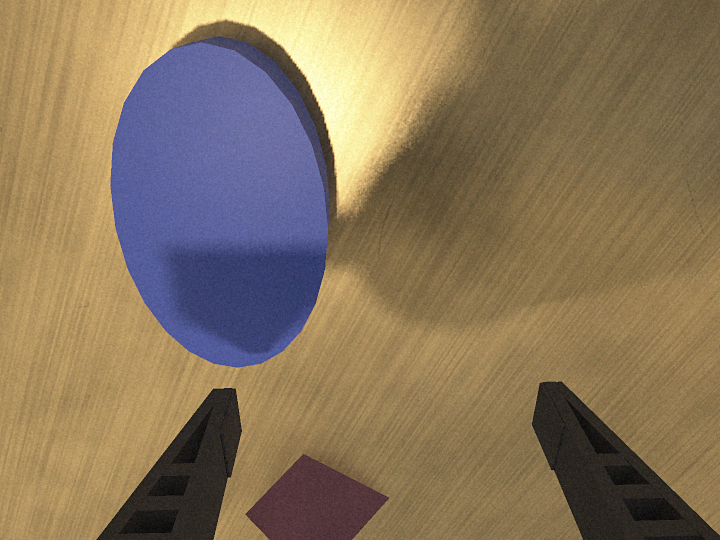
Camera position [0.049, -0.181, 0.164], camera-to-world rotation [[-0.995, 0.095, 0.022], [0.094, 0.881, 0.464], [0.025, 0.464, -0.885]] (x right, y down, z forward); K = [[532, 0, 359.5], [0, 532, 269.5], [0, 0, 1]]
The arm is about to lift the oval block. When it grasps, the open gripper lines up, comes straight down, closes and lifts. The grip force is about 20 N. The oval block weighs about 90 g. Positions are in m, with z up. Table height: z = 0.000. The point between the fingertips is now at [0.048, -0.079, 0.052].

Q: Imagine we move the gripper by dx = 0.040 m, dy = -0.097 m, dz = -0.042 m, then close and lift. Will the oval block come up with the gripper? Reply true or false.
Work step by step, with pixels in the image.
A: Open fingertips: [40, 32] and [353, 30]
Their height above the table: 0.010 m
Way in: clear.
The fingers overlap it by 0.011 m from their tips.
They meet a corner or a slope.
That's too steep for friction to hold.
Answer: false
